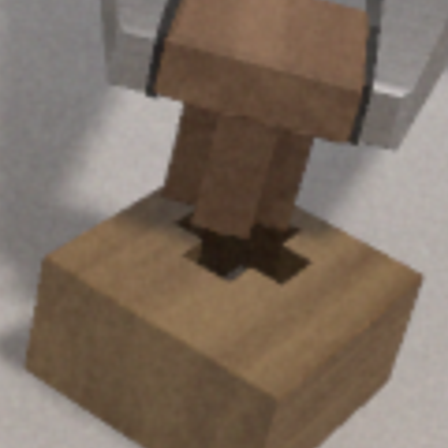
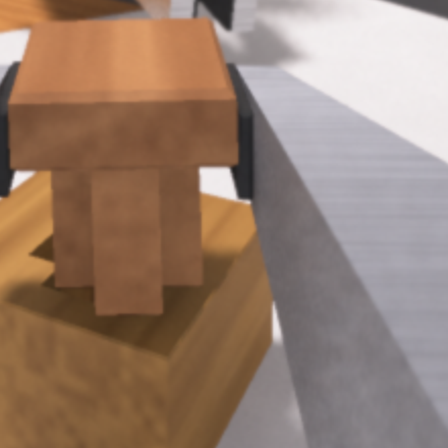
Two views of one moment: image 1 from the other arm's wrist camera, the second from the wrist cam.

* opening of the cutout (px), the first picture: (243, 242)
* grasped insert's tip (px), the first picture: (226, 202)
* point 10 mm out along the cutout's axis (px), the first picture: (256, 188)
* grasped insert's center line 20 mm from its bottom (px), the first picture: (257, 89)
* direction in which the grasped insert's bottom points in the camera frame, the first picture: [-0.13, 0.86, 0.49]
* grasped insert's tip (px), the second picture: (128, 270)
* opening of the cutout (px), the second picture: (102, 258)
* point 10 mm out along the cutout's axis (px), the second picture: (102, 190)
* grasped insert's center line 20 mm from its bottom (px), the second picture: (124, 130)
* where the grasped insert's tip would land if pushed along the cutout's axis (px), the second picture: (128, 284)
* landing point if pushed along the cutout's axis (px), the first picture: (224, 213)
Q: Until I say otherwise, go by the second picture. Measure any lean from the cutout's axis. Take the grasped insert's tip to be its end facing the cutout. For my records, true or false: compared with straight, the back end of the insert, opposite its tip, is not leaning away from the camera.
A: True
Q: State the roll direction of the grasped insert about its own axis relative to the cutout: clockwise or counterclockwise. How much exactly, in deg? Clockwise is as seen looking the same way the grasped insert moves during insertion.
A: 26.9° counterclockwise
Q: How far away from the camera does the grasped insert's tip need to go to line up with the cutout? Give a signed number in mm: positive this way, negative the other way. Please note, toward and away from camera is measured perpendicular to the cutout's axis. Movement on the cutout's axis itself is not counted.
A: 6.8
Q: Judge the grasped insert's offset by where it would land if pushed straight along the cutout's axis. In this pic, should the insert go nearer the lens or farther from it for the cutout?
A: Farther
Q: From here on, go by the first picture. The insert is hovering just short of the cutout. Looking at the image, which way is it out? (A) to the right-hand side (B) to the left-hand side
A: B
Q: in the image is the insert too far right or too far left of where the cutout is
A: too far left
